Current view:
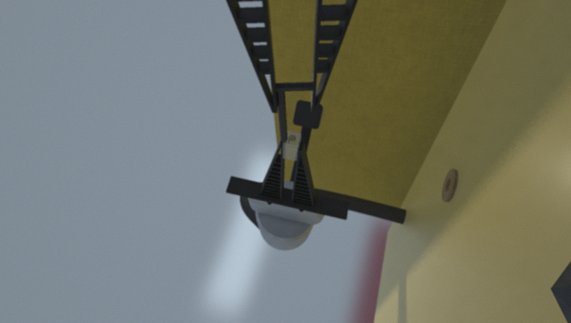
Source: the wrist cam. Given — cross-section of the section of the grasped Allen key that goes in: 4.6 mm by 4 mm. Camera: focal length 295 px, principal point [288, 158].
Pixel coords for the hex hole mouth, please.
[292, 137]
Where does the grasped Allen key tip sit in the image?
[284, 139]
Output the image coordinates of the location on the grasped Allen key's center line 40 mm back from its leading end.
[280, 95]
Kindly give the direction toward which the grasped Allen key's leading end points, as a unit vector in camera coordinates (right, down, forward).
[0.03, 0.52, 0.85]
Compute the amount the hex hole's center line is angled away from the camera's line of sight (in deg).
29.1°
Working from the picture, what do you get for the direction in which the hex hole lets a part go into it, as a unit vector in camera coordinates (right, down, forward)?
[-0.03, 0.42, 0.91]
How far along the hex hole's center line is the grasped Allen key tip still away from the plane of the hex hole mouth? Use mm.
1.2 mm
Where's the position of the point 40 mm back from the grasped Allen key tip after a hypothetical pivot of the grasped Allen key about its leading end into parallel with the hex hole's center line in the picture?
[285, 102]
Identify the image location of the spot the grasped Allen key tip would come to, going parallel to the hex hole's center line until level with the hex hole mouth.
[284, 140]
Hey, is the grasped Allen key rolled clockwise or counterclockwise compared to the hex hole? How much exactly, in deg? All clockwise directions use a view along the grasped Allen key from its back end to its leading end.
Hard to tell from this view: somewhere between 5.0° clockwise and 33.0° counterclockwise. A closer look or another angle would help.
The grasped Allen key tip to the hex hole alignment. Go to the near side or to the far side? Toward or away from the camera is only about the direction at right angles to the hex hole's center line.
far side
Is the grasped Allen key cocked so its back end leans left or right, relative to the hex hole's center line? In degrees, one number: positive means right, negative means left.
-3.7
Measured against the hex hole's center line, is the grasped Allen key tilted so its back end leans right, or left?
left
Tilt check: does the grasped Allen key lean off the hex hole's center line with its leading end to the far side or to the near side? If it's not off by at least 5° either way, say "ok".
near side
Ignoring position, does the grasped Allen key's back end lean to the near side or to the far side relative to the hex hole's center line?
far side
